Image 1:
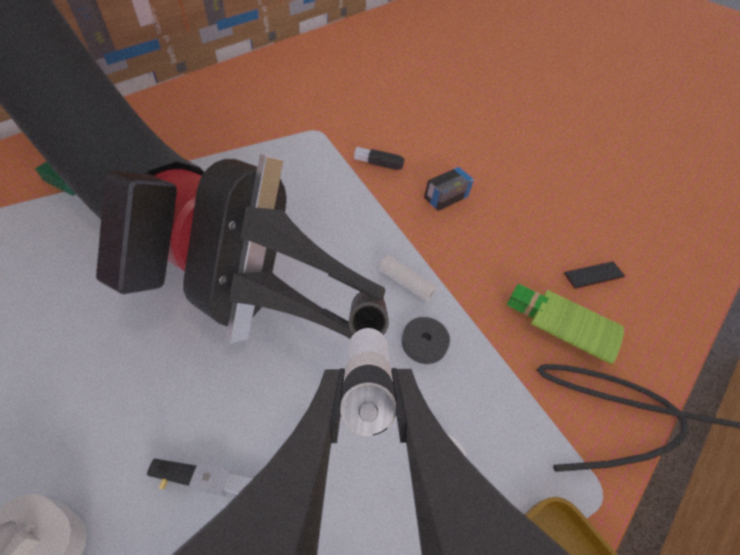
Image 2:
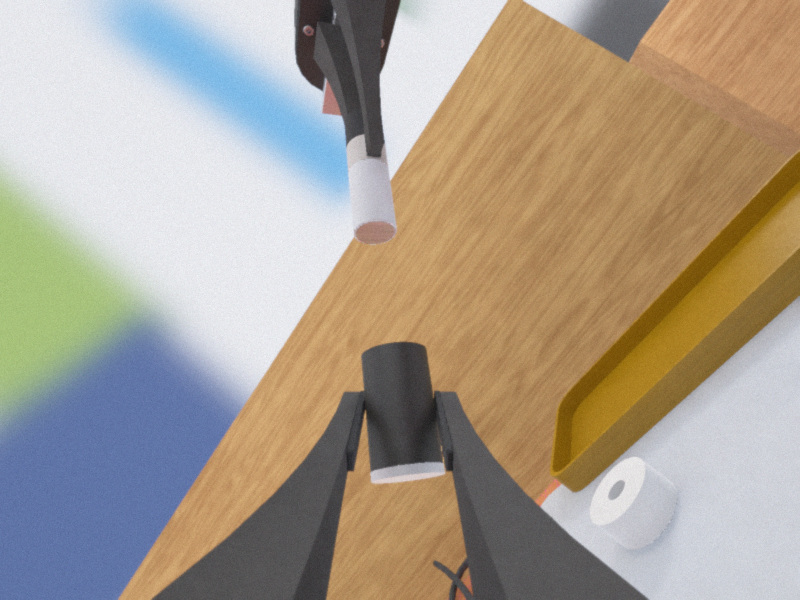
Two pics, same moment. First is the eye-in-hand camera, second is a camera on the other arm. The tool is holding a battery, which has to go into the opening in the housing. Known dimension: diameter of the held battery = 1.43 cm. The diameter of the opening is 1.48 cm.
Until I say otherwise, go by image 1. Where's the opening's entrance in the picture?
(368, 322)
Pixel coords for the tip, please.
(368, 346)
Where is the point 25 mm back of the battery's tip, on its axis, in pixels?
(368, 372)
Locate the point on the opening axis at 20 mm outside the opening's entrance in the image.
(368, 334)
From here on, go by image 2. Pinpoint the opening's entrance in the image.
(394, 353)
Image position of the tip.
(375, 233)
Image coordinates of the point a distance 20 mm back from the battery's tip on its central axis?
(370, 185)
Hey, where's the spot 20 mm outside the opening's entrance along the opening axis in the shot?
(387, 292)
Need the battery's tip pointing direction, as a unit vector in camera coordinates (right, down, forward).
[0.11, 0.89, -0.44]
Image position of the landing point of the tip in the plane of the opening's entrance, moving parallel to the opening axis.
(388, 353)
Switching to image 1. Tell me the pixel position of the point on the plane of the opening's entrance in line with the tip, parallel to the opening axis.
(367, 318)
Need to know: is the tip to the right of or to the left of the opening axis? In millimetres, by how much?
0.4 mm left
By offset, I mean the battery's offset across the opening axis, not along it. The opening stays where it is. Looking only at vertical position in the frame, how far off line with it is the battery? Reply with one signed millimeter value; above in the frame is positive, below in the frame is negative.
+1.8 mm
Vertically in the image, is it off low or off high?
High
